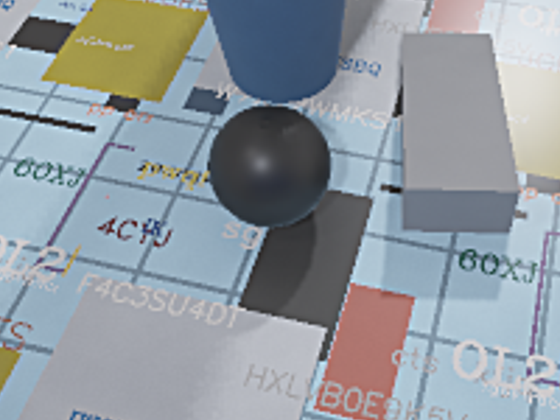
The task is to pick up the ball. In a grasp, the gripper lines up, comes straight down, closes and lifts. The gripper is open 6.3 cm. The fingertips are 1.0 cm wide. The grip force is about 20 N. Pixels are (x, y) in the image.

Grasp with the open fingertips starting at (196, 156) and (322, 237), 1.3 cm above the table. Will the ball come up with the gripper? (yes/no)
yes
